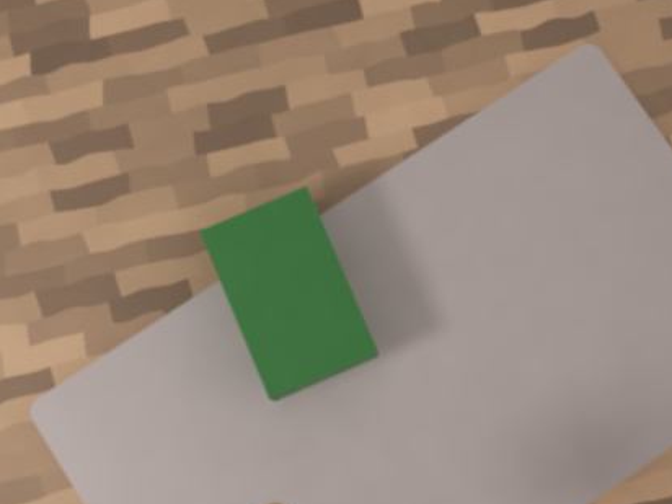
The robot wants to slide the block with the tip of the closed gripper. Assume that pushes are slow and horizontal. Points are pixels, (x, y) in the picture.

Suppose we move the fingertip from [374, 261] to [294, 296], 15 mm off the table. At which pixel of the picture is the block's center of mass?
[290, 295]

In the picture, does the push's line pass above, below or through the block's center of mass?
Through it

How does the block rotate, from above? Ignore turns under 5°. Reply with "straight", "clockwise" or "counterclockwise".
straight
